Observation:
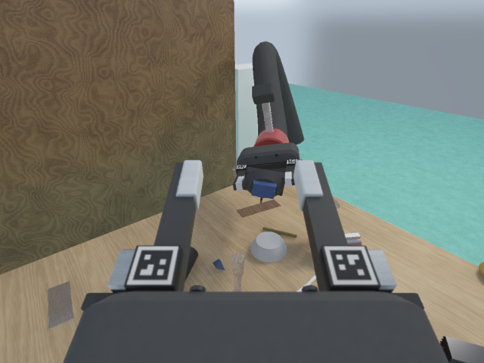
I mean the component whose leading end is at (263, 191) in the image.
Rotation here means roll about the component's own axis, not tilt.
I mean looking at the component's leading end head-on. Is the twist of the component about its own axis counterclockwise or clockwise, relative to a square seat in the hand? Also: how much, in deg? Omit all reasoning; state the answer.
clockwise, 17.6 degrees
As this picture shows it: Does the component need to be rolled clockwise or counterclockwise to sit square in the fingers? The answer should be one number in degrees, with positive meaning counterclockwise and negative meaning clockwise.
17.6
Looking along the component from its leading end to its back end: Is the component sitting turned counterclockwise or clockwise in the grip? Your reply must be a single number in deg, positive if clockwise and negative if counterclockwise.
17.6
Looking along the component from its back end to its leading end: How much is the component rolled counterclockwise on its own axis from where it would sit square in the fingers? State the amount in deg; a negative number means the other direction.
17.6
